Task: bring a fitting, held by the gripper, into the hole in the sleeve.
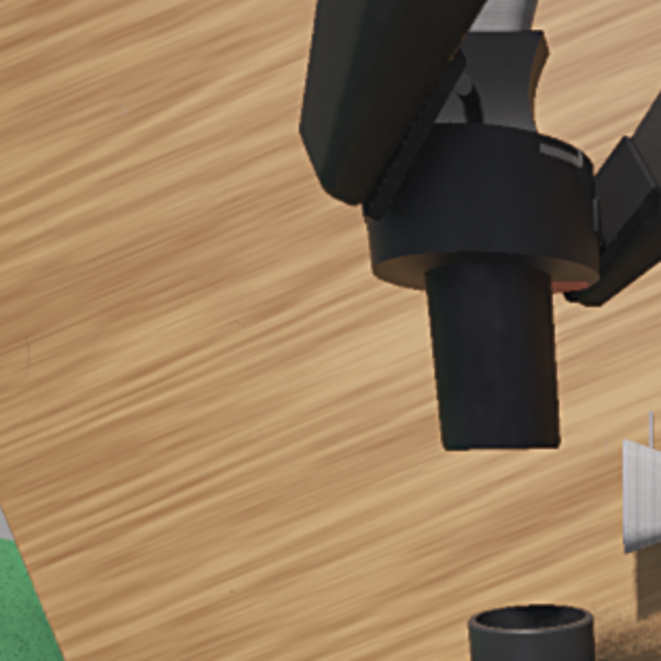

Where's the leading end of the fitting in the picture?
(502, 449)

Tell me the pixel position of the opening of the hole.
(531, 616)

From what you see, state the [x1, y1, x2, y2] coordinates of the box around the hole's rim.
[475, 605, 586, 629]

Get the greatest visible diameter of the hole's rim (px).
111 px

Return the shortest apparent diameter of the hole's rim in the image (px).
24 px

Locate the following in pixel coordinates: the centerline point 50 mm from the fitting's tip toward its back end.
(473, 82)

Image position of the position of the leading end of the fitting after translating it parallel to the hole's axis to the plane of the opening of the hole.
(514, 618)

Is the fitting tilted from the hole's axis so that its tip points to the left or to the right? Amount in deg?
Right, 1°
